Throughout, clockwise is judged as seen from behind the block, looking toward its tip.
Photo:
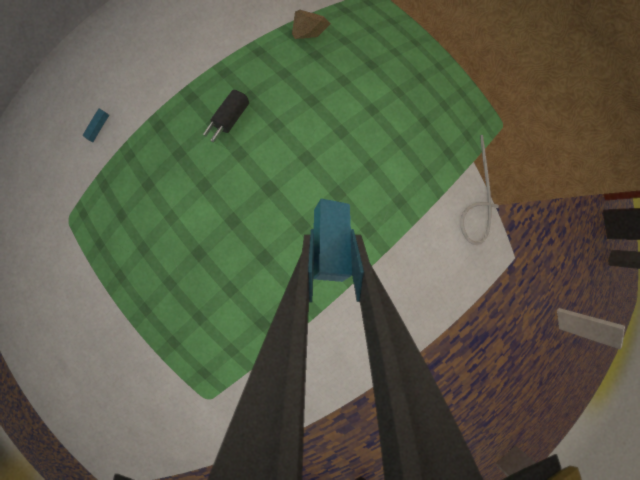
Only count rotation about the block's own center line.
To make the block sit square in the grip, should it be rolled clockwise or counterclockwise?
counterclockwise
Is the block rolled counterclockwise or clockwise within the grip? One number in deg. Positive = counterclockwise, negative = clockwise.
-17
